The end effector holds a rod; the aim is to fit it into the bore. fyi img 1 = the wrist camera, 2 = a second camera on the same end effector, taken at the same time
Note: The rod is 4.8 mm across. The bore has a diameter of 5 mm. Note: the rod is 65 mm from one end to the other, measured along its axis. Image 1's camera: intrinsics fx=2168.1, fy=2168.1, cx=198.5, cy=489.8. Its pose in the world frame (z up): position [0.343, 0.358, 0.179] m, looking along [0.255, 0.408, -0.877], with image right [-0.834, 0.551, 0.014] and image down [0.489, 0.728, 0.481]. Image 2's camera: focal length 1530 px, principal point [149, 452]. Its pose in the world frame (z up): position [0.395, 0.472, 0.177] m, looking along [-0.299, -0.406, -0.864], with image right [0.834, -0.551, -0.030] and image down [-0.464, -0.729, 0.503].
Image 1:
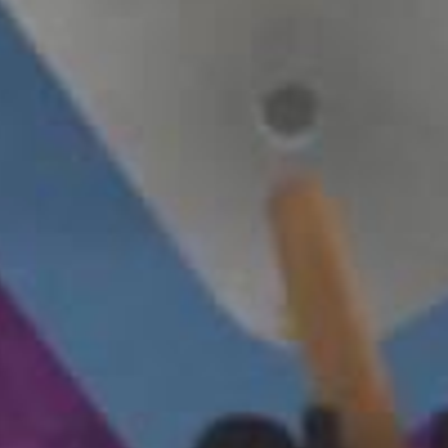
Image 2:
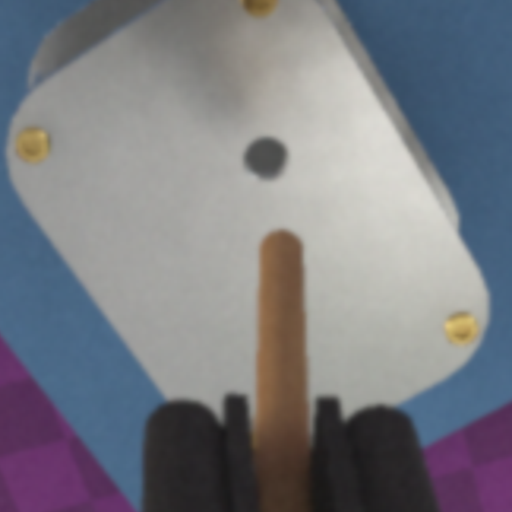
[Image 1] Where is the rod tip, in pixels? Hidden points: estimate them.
[297, 206]

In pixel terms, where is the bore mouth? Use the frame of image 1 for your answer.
[290, 114]

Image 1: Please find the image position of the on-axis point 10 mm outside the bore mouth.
[296, 154]

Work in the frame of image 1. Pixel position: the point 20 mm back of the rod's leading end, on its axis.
[325, 307]

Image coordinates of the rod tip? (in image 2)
[281, 250]

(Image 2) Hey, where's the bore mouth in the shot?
[266, 159]

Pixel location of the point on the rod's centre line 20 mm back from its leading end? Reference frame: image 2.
[281, 335]

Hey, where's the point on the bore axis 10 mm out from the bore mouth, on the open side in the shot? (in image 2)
[269, 188]

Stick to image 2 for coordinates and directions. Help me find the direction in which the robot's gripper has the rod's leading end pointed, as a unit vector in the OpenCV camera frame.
[0.07, -0.52, 0.85]

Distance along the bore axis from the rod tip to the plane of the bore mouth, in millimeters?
25 mm

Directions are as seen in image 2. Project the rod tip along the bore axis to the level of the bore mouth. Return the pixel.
[272, 169]

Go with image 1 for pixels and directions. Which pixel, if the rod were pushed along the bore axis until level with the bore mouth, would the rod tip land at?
[281, 100]

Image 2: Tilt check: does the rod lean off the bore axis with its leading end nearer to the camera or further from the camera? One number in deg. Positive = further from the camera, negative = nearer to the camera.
-1

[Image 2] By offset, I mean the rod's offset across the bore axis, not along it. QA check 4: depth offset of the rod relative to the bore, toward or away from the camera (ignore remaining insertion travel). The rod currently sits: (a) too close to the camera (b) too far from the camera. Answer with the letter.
b

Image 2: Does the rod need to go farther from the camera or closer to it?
Closer to the camera, by 1 mm.
